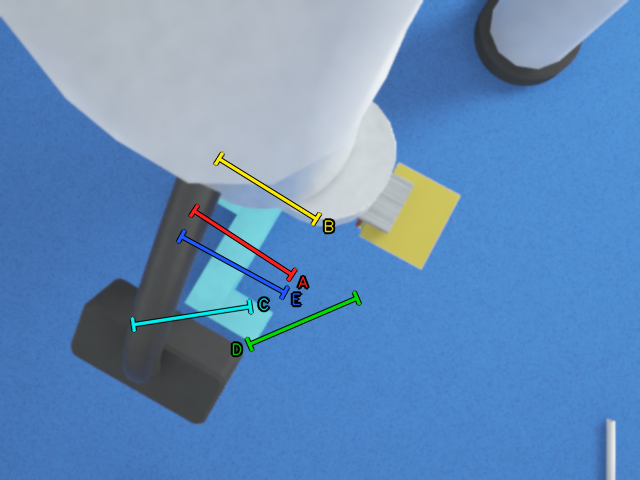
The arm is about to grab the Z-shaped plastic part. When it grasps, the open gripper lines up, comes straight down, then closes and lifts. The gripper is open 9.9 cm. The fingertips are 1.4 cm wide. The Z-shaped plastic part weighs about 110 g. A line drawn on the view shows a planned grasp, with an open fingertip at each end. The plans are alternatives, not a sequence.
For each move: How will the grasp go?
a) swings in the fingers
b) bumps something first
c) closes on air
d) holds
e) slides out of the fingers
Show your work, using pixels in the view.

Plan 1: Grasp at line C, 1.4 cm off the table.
Open fingertips: (133, 324) and (250, 306)
Way in: a finger hits the Z-shaped plastic part at (250, 315).
Answer: b

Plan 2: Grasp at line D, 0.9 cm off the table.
Open fingertips: (249, 344) and (356, 298)
Way in: clear.
The fingers overlap it by 1.5 cm from their tips.
They meet a corner or a slope.
That's too steep for friction to hold.
Answer: e

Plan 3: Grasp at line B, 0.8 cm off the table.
Open fingertips: (218, 158) and (316, 219)
Way in: clear.
The fingers overlap it by 1.7 cm from their tips.
They meet a corner or a slope.
That's too steep for friction to hold.
Answer: e
